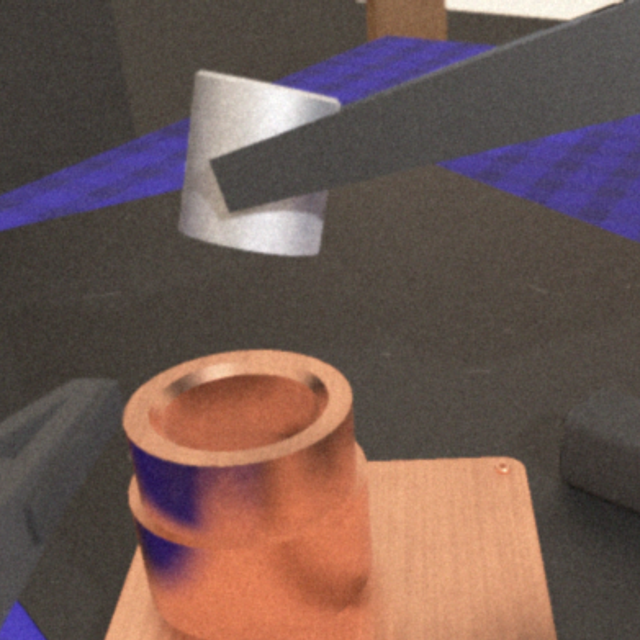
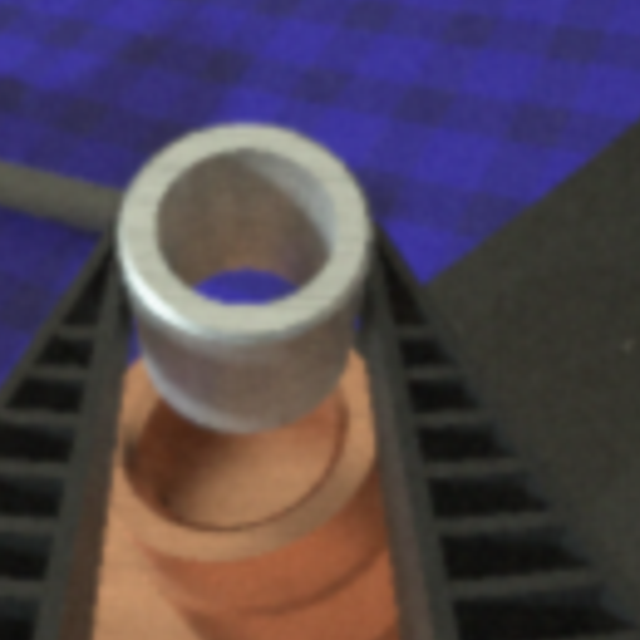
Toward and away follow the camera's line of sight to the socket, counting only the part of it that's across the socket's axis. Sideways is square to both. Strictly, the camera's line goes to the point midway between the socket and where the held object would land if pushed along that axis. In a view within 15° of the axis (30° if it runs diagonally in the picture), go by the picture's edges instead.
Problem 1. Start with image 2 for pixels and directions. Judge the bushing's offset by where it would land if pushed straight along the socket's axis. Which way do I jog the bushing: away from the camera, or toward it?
away
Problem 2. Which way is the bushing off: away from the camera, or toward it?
toward
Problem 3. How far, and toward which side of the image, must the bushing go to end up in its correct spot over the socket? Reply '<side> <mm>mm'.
left 7.0mm
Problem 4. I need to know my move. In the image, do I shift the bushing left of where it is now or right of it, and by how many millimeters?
Left of it, 7.0 mm
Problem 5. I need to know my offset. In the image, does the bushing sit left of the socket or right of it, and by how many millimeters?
Right of it, 7.0 mm
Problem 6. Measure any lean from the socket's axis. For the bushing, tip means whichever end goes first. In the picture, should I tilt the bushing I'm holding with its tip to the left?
No
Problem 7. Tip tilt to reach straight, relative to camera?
18° toward the camera.
